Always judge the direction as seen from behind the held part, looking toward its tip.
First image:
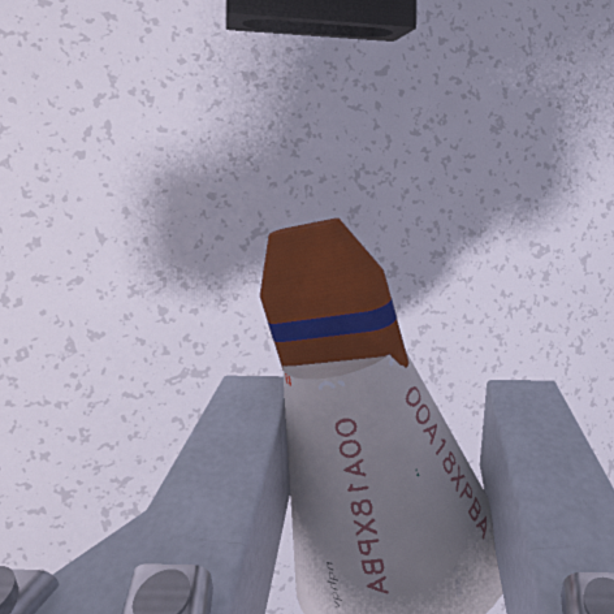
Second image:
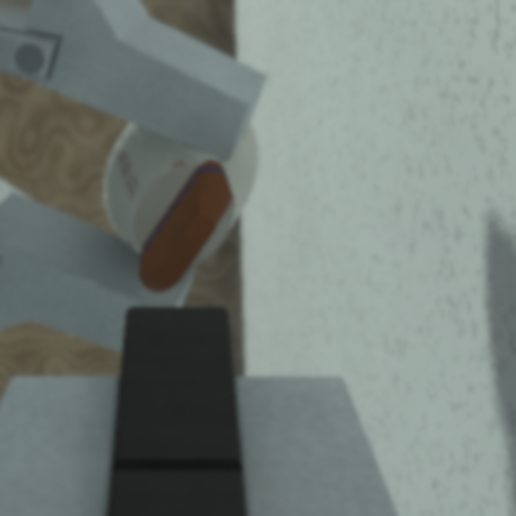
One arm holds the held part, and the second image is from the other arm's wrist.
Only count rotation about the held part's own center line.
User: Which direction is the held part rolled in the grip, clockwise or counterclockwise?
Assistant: Counterclockwise
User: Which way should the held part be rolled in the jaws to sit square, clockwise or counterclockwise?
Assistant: Clockwise
